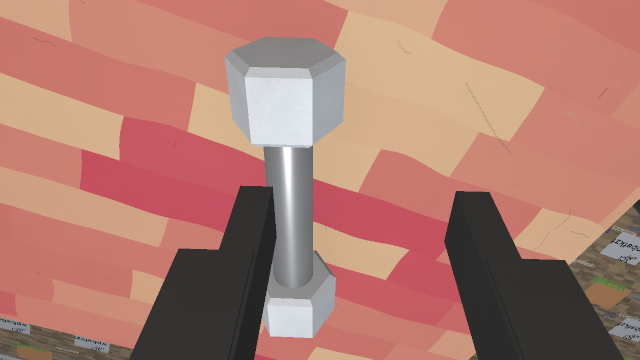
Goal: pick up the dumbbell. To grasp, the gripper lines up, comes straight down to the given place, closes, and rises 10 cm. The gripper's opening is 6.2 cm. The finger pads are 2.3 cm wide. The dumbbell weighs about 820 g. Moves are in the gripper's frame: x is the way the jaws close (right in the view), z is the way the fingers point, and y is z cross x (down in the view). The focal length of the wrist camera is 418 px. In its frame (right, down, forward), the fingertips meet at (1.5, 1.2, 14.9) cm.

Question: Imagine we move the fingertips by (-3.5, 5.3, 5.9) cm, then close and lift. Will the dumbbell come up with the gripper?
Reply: Yes

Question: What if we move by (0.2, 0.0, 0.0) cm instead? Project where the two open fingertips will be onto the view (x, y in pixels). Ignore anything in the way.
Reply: (279, 211) and (454, 216)

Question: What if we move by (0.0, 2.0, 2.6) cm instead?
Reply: (285, 209) and (428, 213)

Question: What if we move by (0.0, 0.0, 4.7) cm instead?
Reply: (288, 145) and (427, 148)

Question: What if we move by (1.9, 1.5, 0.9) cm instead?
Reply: (326, 226) and (485, 231)

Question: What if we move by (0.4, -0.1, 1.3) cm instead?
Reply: (290, 188) and (453, 192)

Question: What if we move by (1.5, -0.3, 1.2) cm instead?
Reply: (318, 185) and (484, 189)

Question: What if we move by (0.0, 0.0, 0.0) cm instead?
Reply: (275, 211) and (449, 215)
